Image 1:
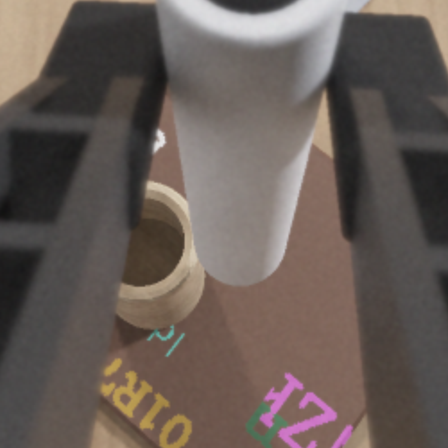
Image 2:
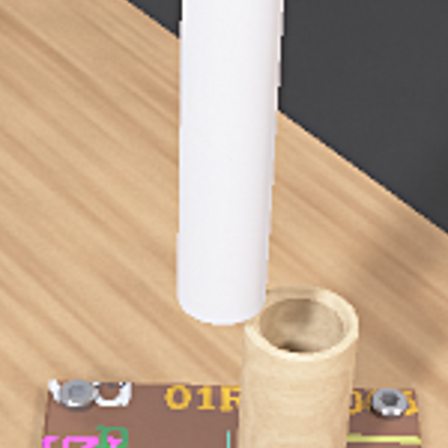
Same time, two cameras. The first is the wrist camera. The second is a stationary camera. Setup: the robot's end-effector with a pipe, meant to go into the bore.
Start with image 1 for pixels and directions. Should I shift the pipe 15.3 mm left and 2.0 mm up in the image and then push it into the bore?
Yes. It's already straight, so go ahead.
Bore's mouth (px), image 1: (140, 239)
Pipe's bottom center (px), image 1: (239, 238)
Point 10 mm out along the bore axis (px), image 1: (135, 227)
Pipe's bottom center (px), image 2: (221, 295)
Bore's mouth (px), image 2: (301, 320)
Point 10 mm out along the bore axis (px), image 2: (305, 272)
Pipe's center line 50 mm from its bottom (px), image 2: (232, 7)
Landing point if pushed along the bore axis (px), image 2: (219, 351)
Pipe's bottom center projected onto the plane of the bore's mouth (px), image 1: (239, 252)
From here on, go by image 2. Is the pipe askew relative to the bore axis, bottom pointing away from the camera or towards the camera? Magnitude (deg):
0.0°
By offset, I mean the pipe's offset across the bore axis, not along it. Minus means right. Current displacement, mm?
12.7 mm
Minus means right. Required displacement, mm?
-12.7 mm
